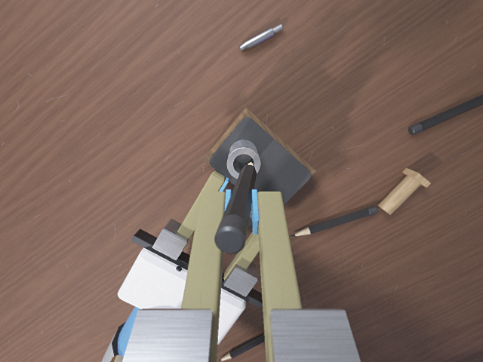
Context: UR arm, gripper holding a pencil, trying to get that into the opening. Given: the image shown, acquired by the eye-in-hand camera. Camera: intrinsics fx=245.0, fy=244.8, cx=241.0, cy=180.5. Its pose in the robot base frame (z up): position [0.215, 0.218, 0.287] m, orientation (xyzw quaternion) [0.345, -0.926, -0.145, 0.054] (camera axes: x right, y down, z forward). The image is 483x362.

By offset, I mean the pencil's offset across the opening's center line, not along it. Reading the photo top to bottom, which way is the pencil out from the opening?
Toward the top
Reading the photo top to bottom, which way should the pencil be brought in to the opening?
Toward the bottom
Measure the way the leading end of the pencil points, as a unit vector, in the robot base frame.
[-0.07, -0.08, -0.99]
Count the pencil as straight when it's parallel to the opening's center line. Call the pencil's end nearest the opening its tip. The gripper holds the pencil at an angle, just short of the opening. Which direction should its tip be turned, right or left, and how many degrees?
Left, 6 degrees
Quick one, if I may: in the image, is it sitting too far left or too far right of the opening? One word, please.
right
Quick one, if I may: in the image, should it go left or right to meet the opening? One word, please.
left
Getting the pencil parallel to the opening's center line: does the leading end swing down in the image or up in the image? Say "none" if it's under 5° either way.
none
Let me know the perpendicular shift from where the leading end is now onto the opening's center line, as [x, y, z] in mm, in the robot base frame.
[3.5, 5.0, 0.0]
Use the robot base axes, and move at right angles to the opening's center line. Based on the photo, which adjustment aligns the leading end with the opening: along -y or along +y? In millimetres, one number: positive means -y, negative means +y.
-5.0
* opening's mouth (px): (243, 164)
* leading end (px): (251, 162)
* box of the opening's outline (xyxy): [233, 154, 254, 174]
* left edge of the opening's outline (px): (233, 164)
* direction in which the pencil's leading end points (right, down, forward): [0.11, -0.31, 0.94]
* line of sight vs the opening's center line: 14°
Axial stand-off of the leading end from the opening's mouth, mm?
Unclear from nearly end-on: probably 0 to 12 mm. A side view would settle it.
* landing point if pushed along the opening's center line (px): (251, 162)
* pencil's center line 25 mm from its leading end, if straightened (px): (252, 171)
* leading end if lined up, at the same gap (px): (243, 164)
